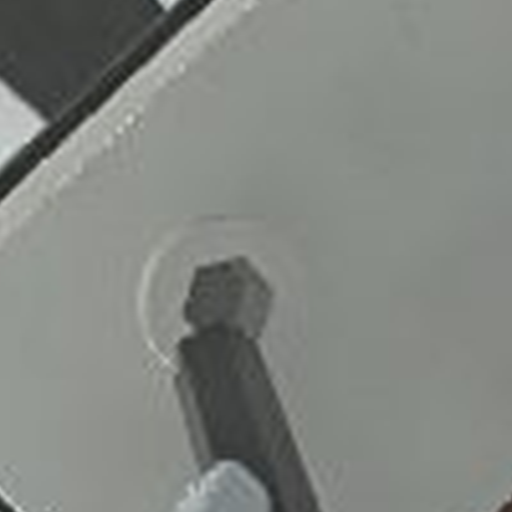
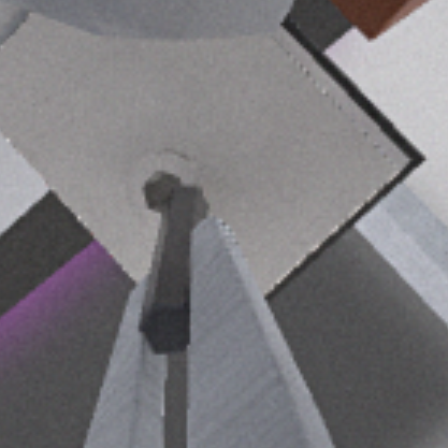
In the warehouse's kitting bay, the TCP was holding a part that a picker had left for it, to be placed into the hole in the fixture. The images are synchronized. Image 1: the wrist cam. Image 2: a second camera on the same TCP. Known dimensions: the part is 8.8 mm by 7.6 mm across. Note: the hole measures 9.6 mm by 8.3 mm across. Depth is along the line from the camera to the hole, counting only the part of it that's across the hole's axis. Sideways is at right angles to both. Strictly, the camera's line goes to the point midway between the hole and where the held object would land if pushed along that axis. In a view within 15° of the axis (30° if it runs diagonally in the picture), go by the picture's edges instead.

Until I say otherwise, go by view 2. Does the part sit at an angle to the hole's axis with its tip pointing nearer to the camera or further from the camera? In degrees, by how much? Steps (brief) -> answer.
Tip at (186, 203)
50 mm back along its center line: (174, 291)
If it were straight, that would be at (86, 253)
The difference has a component of 57.7 px nearer to the camera
At about 6.08 px/mm, that's 57.7 / 6.08 = 9.5 mm
Its back end leans asin(9.5 / 50) = 11° that way, so its tip points further from the camera
Answer: 11 deg further

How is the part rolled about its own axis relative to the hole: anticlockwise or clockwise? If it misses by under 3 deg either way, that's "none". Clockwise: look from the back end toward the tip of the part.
Anticlockwise

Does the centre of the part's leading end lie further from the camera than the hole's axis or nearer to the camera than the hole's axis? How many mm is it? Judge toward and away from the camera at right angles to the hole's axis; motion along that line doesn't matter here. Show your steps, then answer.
View 2: tip at (186, 203), hole at (163, 193)
View 1: tip at (215, 361), hole at (229, 303)
Let g be the gap along the axis, d the offset away from view 2's camera, and s the offset downward in view 2
s ≈ 3.8 mm
In view 2 it looks -3.2 mm out along the axis: 0.35 g + 0.94 d - 0.02 s = -3.2
In view 1 it looks 0.8 mm out along the axis: 0.28 g - 0.69 d - 0.67 s = 0.8
Solving: g = 2.0 mm, d = -4.1 mm
Answer: 4.1 mm nearer

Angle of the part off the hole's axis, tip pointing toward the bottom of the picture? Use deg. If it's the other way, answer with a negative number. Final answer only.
-12

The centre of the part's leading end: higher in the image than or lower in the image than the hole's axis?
Lower

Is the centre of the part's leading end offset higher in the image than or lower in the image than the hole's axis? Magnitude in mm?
3.8 mm lower
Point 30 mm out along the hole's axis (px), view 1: (323, 342)
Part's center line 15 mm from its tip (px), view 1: (236, 426)
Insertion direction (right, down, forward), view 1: [-0.29, -0.18, 0.94]
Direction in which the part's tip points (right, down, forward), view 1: [-0.16, -0.43, 0.89]
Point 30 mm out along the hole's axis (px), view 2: (107, 217)
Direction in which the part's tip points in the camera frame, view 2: [0.04, -0.28, 0.96]
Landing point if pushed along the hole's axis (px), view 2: (189, 202)
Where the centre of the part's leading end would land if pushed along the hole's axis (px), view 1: (210, 358)
